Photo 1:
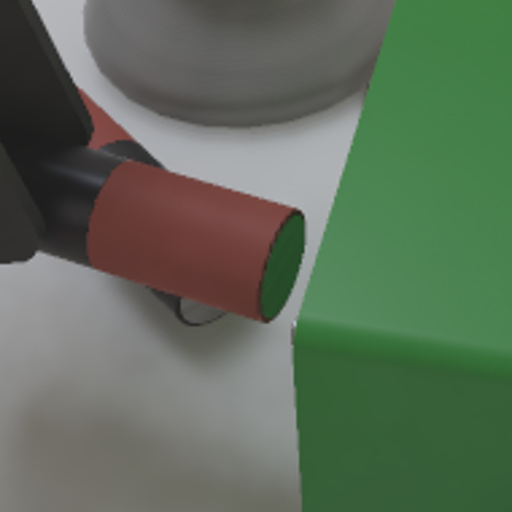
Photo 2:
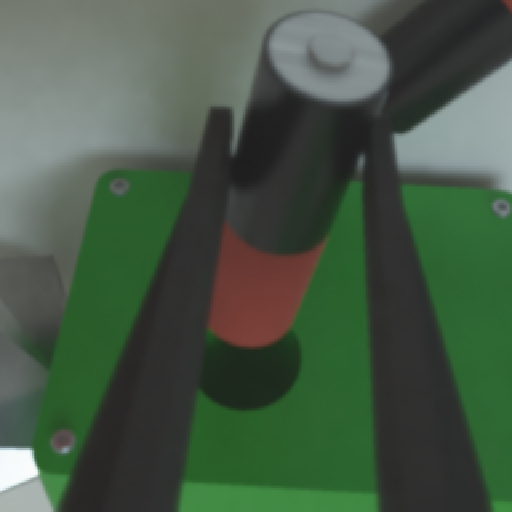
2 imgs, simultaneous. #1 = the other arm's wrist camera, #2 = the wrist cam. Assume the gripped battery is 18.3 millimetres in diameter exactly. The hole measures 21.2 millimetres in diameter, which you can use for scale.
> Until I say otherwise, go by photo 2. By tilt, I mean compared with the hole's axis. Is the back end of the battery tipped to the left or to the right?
right
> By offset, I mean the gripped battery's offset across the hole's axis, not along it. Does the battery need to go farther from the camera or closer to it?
Closer to the camera, by 5.0 mm.
